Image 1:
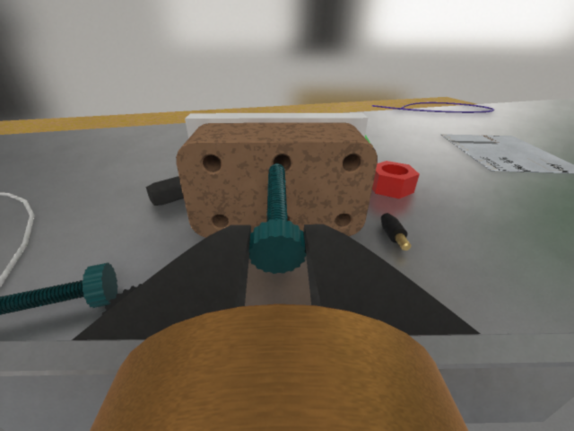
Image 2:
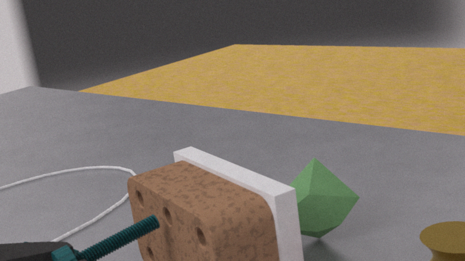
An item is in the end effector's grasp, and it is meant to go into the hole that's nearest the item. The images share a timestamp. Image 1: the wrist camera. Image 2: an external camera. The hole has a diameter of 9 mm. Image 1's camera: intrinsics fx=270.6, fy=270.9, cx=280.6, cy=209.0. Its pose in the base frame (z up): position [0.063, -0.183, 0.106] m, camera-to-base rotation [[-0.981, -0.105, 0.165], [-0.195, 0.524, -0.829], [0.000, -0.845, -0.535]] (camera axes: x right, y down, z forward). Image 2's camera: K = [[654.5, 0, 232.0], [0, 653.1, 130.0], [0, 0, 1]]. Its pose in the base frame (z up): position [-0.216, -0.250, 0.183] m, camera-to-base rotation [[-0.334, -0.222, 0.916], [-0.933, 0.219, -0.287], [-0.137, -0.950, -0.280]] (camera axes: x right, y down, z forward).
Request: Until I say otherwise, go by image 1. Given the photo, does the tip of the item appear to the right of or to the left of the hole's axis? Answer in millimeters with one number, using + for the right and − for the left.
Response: -2.7

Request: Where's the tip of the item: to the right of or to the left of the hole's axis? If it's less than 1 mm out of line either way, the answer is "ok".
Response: Left

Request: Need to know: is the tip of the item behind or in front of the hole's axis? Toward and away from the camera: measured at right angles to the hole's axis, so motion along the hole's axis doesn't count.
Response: Behind

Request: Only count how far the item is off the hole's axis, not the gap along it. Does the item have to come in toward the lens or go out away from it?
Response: in

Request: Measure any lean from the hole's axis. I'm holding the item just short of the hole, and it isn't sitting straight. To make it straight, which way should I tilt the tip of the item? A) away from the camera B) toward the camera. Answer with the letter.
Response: A
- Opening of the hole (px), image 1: [282, 164]
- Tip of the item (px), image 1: [276, 170]
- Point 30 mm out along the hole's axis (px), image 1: [283, 193]
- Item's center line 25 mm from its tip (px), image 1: [277, 204]
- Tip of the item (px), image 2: [156, 221]
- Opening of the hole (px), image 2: [167, 216]
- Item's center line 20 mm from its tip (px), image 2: [120, 239]
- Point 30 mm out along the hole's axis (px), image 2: [111, 237]
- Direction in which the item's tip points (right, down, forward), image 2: [0.81, -0.39, 0.43]
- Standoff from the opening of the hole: 5.2 mm
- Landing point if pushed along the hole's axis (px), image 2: [165, 217]
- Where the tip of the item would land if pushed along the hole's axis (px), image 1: [276, 166]

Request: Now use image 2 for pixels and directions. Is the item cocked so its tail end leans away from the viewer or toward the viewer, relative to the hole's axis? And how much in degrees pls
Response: 3.2° away

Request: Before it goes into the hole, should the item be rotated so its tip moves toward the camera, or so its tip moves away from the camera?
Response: It should be rotated so its tip moves away from the camera.

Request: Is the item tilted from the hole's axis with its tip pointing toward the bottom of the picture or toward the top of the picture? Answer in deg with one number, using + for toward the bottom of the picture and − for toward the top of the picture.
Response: -7.2

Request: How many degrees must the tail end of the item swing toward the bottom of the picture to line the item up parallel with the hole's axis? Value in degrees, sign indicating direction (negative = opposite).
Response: -7.2
